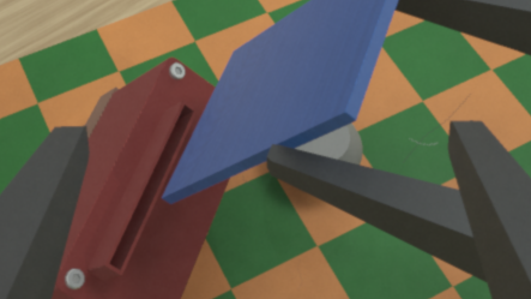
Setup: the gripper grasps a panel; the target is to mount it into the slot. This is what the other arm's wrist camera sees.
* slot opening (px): (154, 182)
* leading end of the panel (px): (203, 123)
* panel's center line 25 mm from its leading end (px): (241, 101)
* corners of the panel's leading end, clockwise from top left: (232, 51), (240, 57), (170, 204), (161, 198)
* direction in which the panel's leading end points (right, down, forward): [-0.55, 0.36, 0.76]
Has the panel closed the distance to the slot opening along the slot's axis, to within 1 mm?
no
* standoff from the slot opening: 16.1 mm
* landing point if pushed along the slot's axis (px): (179, 134)
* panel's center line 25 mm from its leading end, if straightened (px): (244, 103)
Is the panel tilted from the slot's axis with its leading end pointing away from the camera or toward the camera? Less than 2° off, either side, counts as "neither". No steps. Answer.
neither
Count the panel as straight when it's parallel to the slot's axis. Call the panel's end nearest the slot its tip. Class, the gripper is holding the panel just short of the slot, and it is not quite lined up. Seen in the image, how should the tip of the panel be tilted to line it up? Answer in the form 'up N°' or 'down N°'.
up 2°
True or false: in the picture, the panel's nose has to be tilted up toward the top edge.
True
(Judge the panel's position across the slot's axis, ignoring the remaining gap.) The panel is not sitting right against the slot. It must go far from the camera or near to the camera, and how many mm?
Near to the camera, by 17.7 mm.
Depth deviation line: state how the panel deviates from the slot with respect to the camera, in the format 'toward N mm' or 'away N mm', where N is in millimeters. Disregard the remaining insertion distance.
away 17.7 mm
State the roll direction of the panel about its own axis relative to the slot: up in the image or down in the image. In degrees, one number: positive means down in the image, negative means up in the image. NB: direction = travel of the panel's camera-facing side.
-2
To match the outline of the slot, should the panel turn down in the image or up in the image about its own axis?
down
